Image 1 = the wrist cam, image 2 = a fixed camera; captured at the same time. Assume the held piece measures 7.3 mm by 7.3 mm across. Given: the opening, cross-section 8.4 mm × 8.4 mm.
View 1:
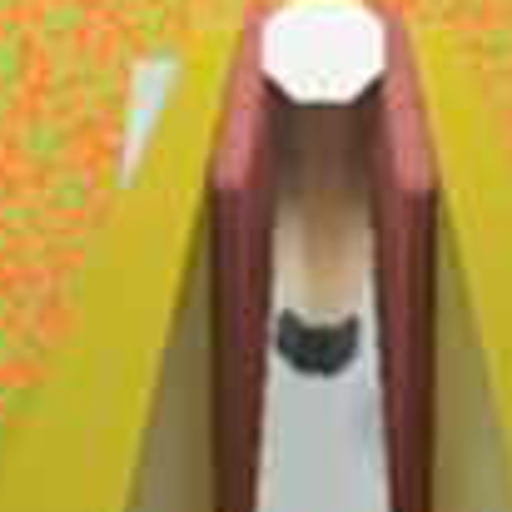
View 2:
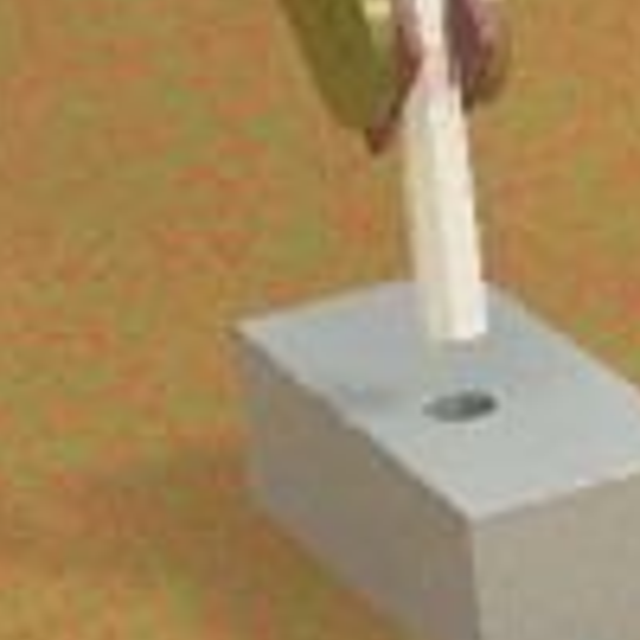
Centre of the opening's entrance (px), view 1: (318, 334)
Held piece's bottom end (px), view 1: (323, 286)
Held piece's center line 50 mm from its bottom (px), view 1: (323, 48)
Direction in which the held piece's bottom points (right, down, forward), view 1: [0.00, 0.44, 0.90]
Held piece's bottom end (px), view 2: (454, 333)
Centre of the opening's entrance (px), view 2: (460, 407)
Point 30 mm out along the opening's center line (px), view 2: (434, 176)
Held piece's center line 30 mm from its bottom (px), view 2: (426, 90)
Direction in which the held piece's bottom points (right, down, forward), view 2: [0.09, 0.97, 0.21]
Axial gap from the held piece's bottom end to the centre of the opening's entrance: 9.8 mm
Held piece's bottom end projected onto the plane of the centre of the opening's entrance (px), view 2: (463, 408)
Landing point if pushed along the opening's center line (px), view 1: (317, 330)
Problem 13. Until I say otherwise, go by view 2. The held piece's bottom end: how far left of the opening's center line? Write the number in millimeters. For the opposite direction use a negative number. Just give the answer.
-0.3
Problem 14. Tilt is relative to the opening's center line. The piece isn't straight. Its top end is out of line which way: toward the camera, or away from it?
away
